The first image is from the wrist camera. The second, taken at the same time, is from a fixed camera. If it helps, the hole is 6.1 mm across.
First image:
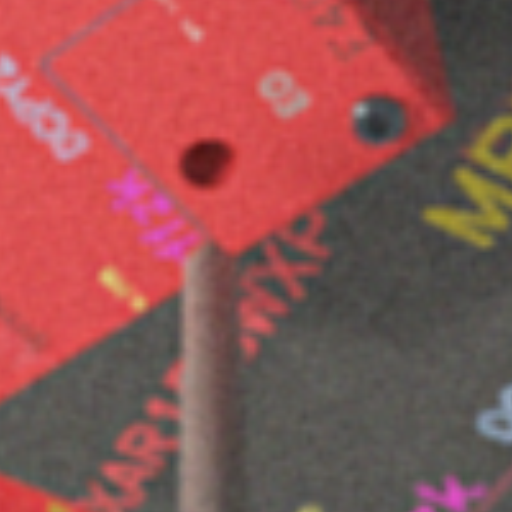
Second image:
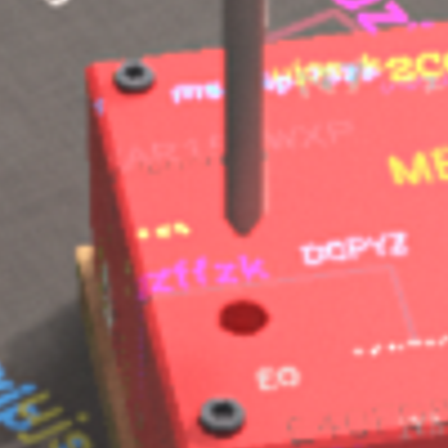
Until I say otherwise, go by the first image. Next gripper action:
It's lined up and straight, so guide it straight in.
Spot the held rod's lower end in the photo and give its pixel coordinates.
[211, 248]
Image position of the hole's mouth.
[209, 165]
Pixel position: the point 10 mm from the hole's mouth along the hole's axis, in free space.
[210, 226]
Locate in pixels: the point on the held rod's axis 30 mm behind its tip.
[215, 480]
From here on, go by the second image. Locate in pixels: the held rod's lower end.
[242, 232]
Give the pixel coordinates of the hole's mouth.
[242, 317]
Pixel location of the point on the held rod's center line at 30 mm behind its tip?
[244, 26]
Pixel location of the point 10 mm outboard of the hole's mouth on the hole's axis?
[242, 254]
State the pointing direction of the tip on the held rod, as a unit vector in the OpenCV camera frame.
[0.00, 0.76, 0.65]
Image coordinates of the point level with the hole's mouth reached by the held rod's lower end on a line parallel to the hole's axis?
[242, 317]
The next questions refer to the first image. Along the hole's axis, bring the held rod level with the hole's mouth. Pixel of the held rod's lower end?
[210, 165]
